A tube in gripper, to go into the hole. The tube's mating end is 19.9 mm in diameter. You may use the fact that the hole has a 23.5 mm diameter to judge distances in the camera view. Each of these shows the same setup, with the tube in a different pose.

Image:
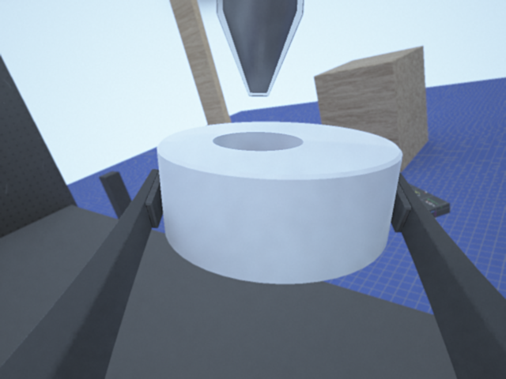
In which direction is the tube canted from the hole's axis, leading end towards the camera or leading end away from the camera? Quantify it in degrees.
0°
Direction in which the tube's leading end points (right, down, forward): [-0.01, 0.94, 0.35]

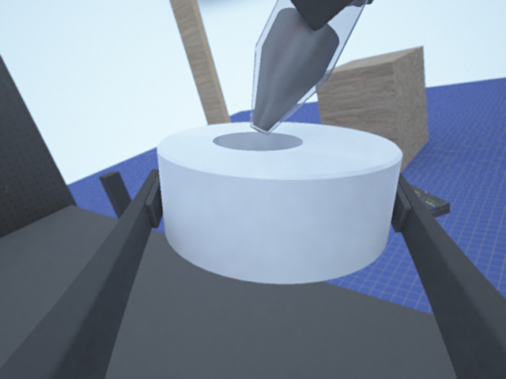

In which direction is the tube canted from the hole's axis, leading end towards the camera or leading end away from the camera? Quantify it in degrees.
Towards, 17°
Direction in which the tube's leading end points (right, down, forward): [-0.44, 0.90, 0.06]
